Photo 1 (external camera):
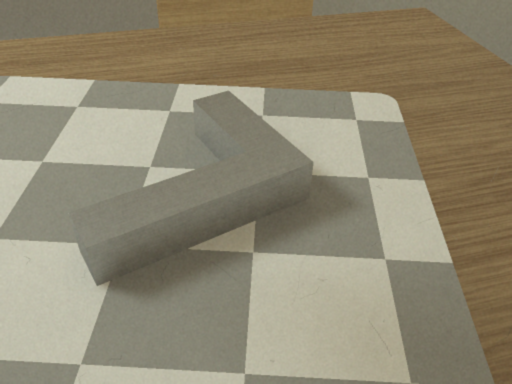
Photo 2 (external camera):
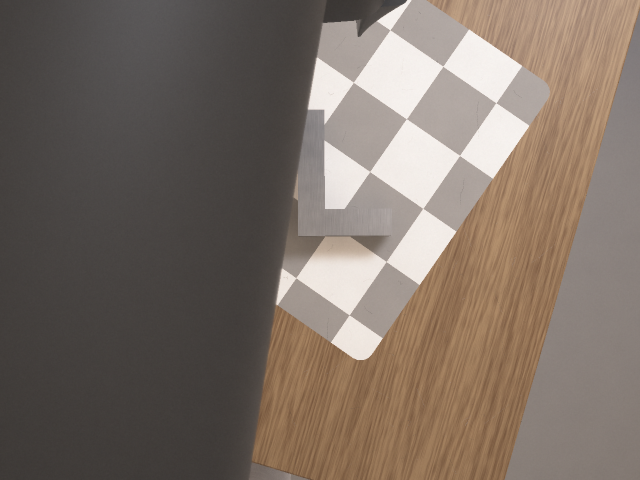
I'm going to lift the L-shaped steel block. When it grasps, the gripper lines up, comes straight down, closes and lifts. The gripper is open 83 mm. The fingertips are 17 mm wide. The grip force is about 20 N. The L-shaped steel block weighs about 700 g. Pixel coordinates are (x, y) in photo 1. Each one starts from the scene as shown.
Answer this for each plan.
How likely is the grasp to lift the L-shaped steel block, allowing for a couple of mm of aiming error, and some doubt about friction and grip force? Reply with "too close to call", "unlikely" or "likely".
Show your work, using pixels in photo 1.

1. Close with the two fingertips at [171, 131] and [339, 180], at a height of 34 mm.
Way in: clear.
Between the pads: nothing. They close 11 mm short of it.
Answer: unlikely

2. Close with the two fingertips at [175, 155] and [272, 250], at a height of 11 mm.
Way in: clear.
The fingers overlap it by 12 mm from their tips.
Width at the pads: 24 mm
Once gripped, the pads press on it head-on.
Weight: about 700 g
Center of mass: [214, 178], 15 mm horizontally from the middle of where it's gripped
The pads can hold that.
Answer: likely
